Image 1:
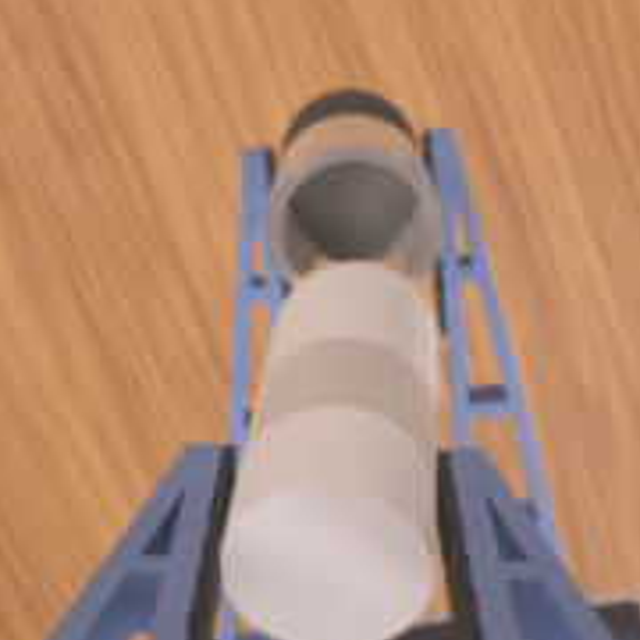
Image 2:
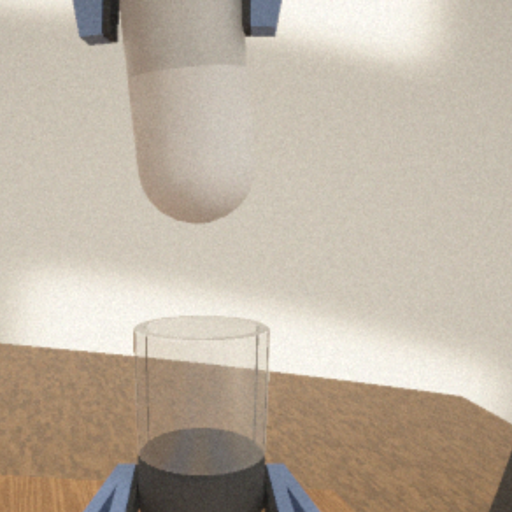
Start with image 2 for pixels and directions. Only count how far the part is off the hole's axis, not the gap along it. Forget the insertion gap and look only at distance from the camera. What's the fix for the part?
Move it away from the camera.
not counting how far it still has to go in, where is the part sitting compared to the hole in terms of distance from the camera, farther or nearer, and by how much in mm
nearer, 4.8 mm
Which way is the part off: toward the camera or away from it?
Toward the camera, 4.8 mm.
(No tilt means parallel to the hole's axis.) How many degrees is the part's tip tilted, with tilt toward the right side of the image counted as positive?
5.2°
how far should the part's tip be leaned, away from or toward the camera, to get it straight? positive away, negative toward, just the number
-8.4°
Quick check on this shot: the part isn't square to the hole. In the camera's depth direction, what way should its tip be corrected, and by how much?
Toward the camera, 8.4°
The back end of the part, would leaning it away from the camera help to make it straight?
Yes
